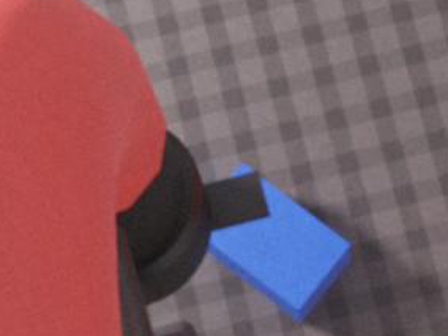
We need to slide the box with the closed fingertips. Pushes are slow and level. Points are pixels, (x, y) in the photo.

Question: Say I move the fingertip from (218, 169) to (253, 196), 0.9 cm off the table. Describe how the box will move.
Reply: It slides, and turns clockwise by about 10° (seen from above).

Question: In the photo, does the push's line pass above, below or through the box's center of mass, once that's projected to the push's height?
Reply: Above it

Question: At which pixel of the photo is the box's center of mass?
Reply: (271, 244)

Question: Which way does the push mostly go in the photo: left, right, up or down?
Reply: right
